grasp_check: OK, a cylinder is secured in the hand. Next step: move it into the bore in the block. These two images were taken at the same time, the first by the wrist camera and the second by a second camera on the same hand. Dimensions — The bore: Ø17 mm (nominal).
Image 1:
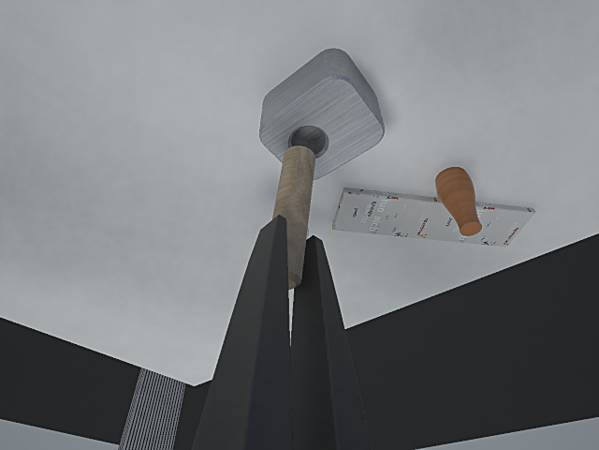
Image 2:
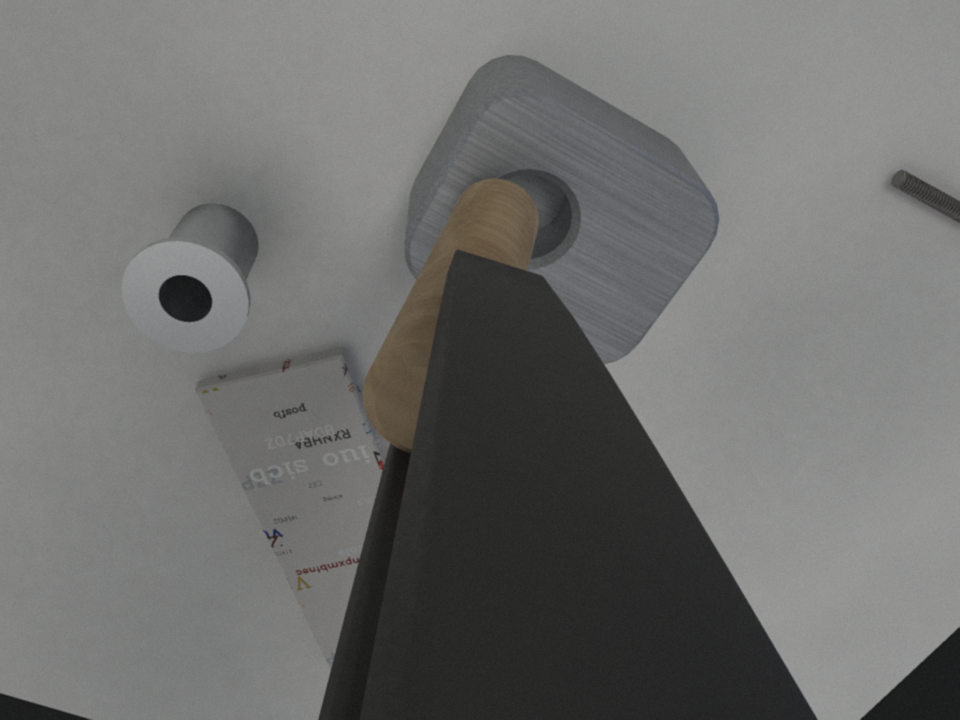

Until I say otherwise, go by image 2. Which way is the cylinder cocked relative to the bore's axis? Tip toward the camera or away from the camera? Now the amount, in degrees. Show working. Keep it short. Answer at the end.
Tip at [497, 216]
10 mm back along its center line: [490, 235]
If it were straight, that would be at [499, 238]
The difference has a component of 3.9 px toward the camera
At about 5.36 px/mm, that's 3.9 / 5.36 = 0.7 mm
Its tail end leans asin(0.7 / 10) = 4° that way, so its tip points away from the camera
Final answer: away, 4 degrees

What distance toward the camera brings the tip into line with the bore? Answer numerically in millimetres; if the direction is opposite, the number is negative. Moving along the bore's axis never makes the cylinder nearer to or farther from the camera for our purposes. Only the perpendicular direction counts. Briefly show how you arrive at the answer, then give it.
Image 2: tip at [497, 216], bore at [527, 221]
Image 1: tip at [300, 154], bore at [308, 143]
Let g be the gap along the axis, d the offset away from image 2's camera, and s the offset to the right in image 2
s ≈ -5.4 mm
In image 2 it looks -1.8 mm out along the axis: 0.38 g + 0.93 d + 0.04 s = -1.8
In image 1 it looks 5.3 mm out along the axis: 0.58 g + 0.21 d - 0.78 s = 5.3
Solving: g = 2.9 mm, d = -2.9 mm
Final answer: -2.9

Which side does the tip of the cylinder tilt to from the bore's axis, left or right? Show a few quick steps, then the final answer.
Tip at [497, 216]
10 mm back along its center line: [490, 235]
If it were straight, that would be at [499, 238]
The difference has a component of 8.9 px left
At about 5.77 px/mm, that's 8.9 / 5.77 = 1.5 mm
Its tail end leans asin(1.5 / 10) = 9° that way, so its tip points right
Final answer: right
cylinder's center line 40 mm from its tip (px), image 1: [290, 220]
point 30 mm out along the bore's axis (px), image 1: [309, 184]
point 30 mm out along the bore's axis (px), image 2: [540, 291]
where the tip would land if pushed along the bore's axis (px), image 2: [496, 211]
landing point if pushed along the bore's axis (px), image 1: [300, 151]

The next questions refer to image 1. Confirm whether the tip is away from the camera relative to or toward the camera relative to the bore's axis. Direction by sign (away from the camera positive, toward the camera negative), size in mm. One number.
4.5
